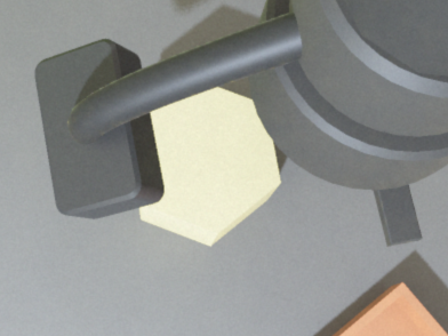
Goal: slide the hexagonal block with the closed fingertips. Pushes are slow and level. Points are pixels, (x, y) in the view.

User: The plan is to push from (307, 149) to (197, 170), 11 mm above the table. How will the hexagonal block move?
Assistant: It slides along with almost no turn.
